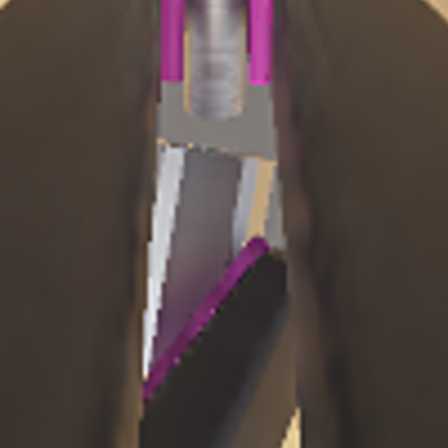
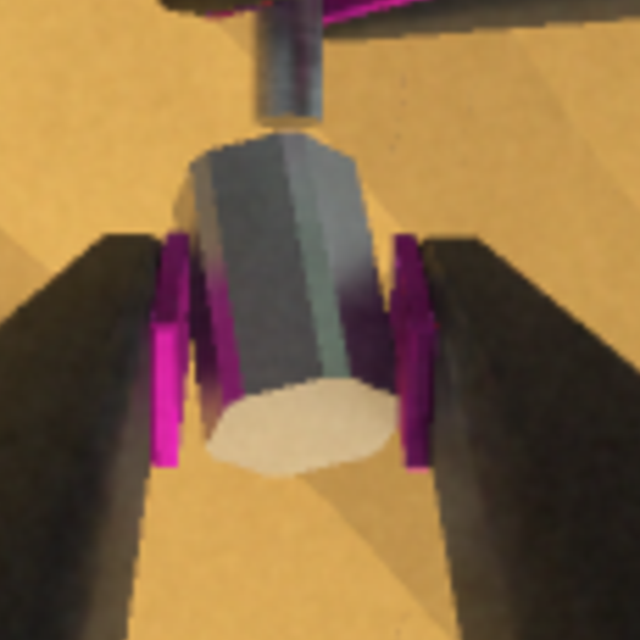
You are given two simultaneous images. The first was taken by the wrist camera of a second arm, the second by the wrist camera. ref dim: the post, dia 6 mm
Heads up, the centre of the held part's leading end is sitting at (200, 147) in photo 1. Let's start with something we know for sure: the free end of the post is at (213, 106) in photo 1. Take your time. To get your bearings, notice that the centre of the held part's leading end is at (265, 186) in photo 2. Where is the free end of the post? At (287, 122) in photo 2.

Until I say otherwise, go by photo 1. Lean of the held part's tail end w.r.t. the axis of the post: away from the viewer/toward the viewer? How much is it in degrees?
toward, 26°

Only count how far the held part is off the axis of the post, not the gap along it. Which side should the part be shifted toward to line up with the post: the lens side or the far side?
the lens side

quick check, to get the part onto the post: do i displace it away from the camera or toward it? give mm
toward the camera, 1.3 mm

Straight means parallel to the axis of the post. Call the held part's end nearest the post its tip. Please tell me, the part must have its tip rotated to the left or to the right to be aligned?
To the left.
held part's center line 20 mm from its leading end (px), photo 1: (168, 335)
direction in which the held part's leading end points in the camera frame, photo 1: [0.17, -0.97, 0.17]
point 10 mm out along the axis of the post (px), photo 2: (287, 240)
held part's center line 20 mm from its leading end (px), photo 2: (301, 395)
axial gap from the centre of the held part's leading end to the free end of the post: 5.4 mm
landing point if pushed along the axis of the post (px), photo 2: (265, 122)
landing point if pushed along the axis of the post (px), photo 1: (201, 100)

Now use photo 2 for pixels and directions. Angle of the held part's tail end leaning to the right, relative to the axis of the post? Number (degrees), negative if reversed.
8

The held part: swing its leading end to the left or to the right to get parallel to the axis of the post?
right
